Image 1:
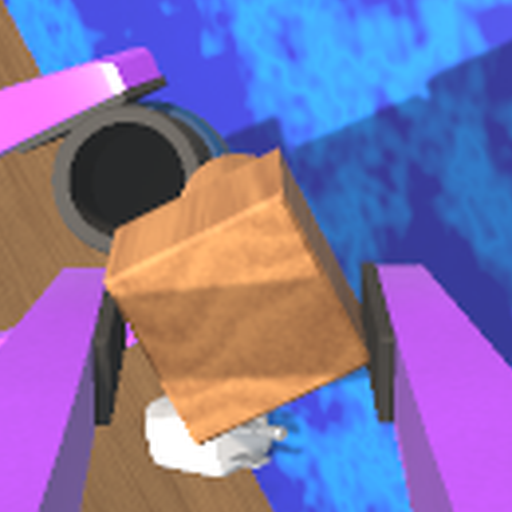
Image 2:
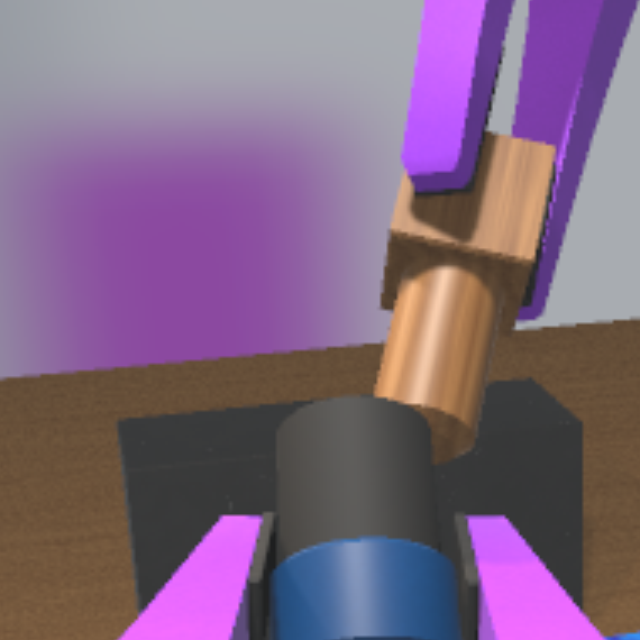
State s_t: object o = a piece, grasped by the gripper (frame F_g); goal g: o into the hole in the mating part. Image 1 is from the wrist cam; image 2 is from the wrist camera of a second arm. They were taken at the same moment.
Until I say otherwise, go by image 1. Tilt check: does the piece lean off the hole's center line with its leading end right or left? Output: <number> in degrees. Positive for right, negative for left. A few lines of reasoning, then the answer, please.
Leading end at (238, 207)
30 mm back along its center line: (238, 284)
If it were straight, that would be at (212, 209)
The difference has a component of 24.9 px right
At about 10.13 px/mm, that's 24.9 / 10.13 = 2.5 mm
Its tail end leans asin(2.5 / 30) = 5° that way, so its leading end points left
=> -5
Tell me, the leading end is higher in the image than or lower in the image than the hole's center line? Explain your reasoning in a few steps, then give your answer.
Leading end at (238, 207), hole at (126, 180)
Gap along the axis ≈ 4.0 mm
Pushed straight in, it lands at (241, 207)
Its miss has a component of 27.1 px down in the image
Scale that way ≈ 8.54 px/mm
Offset = 27.1 / 8.54 = 3.2 mm
=> lower
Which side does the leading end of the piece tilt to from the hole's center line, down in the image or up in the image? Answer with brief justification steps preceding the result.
Leading end at (238, 207)
30 mm back along its center line: (238, 284)
If it were straight, that would be at (212, 209)
The difference has a component of 75.7 px down in the image
At about 10.17 px/mm, that's 75.7 / 10.17 = 7.4 mm
Its tail end leans asin(7.4 / 30) = 14° that way, so its leading end points up in the image
=> up
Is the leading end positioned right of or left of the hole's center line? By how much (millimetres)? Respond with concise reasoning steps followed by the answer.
Leading end at (238, 207), hole at (126, 180)
Gap along the axis ≈ 4.0 mm
Pushed straight in, it lands at (241, 207)
Its miss has a component of 114.9 px right
Scale that way ≈ 8.48 px/mm
Offset = 114.9 / 8.48 = 13.5 mm
=> 13.5 mm right
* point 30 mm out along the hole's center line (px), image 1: (83, 177)
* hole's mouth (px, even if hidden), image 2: (353, 433)
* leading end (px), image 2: (418, 445)
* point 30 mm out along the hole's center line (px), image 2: (340, 222)
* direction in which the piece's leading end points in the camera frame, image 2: [-0.19, 0.90, -0.40]
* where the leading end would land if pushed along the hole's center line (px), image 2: (420, 474)
